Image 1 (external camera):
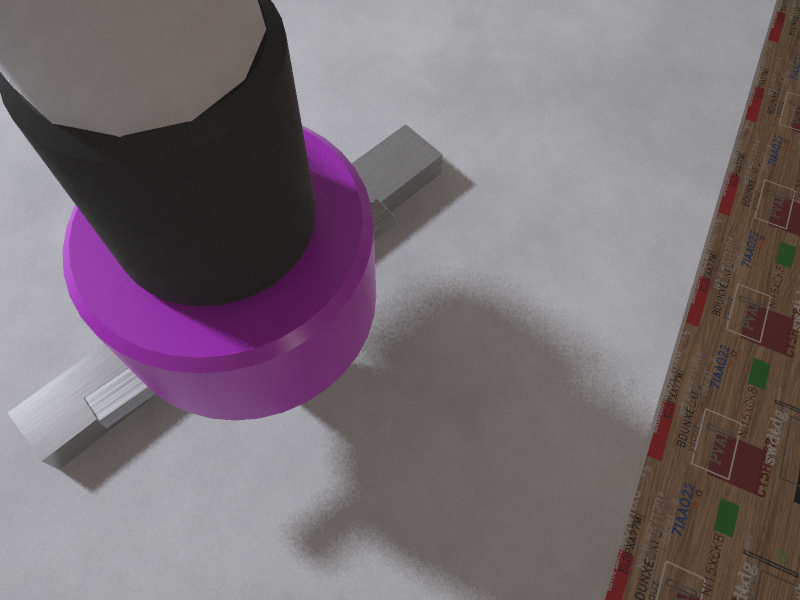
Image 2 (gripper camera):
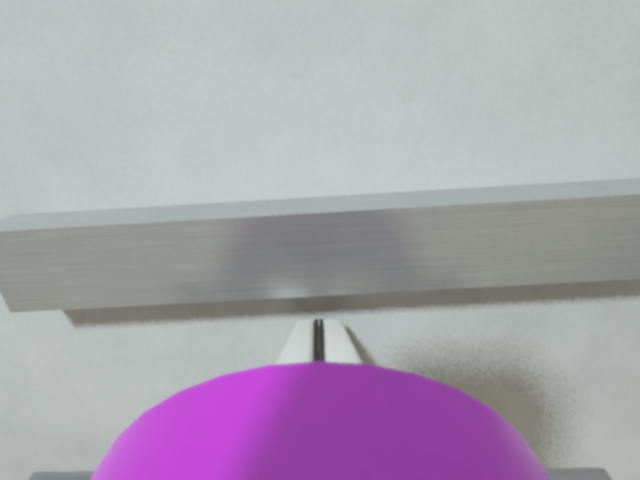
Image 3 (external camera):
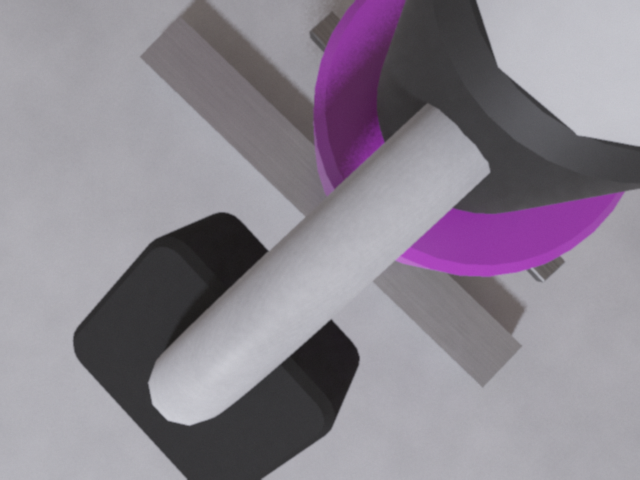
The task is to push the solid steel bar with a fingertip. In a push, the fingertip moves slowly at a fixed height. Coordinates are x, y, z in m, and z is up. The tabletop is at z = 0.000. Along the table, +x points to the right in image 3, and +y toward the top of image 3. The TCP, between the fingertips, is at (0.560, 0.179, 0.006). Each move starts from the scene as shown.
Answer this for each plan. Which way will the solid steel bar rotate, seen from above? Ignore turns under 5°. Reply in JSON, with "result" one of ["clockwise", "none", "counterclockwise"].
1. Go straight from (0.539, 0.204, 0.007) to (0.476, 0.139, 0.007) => {"result": "counterclockwise"}
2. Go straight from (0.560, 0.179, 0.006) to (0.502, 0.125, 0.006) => {"result": "clockwise"}
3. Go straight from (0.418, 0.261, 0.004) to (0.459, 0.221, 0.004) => {"result": "none"}
